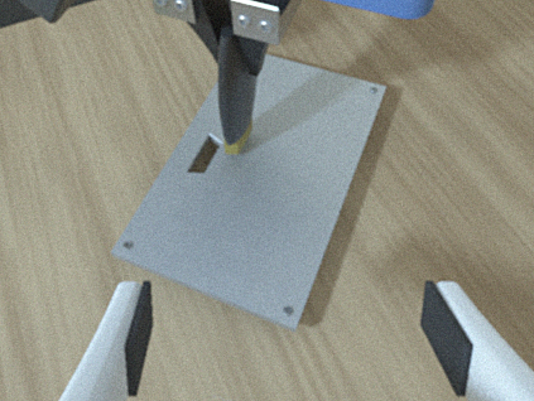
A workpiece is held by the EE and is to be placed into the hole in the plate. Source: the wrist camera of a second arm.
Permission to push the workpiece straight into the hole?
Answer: Not yet. Tilt the workpiece's back end 2° left and 4° to the near side, pivoting on its tip. Move the workpiece 17.7 mm left and 4.2 mm to the near side. Then push it straight in.
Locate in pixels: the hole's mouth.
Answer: x=205, y=154
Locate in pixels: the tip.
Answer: x=239, y=142
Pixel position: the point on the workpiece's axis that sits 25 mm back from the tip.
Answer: x=239, y=107
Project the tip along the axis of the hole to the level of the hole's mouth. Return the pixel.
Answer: x=239, y=144
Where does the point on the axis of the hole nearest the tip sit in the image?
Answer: x=205, y=153
